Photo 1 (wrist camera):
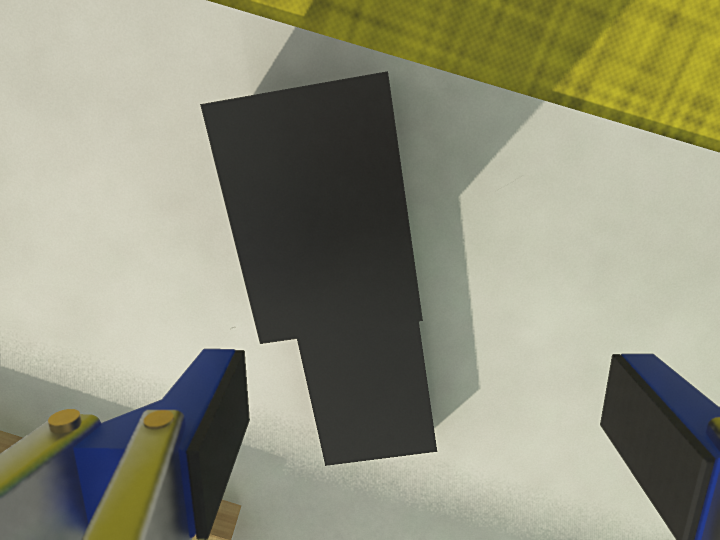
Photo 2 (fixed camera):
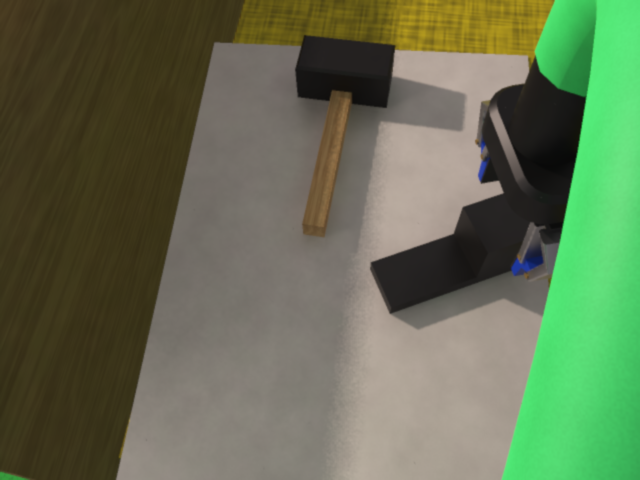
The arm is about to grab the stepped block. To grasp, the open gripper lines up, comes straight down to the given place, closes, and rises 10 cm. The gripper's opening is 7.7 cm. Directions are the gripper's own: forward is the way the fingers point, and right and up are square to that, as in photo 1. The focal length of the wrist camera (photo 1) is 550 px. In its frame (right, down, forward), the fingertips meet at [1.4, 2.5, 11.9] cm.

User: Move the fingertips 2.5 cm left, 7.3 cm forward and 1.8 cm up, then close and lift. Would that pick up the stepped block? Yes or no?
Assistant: Yes
